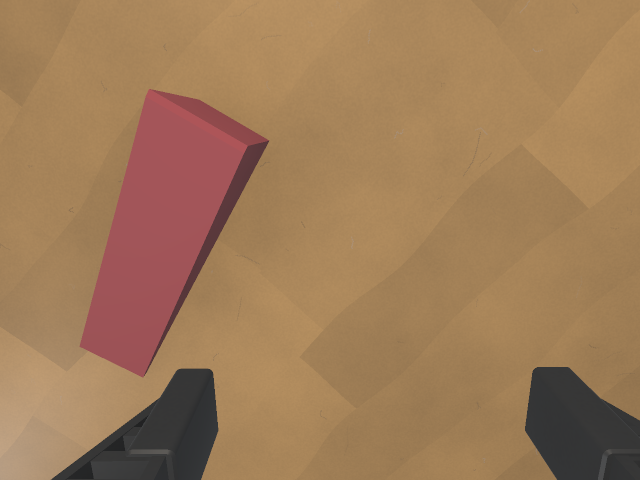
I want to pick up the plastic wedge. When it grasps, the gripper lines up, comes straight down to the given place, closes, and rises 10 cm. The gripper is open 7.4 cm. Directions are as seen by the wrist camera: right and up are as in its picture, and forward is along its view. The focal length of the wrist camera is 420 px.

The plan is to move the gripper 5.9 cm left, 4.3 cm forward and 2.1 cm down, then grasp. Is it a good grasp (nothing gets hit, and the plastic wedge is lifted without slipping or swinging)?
No
